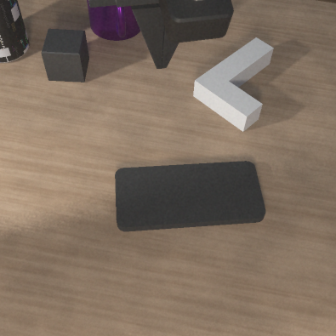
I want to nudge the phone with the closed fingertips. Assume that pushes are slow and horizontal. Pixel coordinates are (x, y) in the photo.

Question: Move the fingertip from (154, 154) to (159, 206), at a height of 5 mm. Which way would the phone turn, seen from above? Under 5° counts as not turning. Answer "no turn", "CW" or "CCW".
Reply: CCW
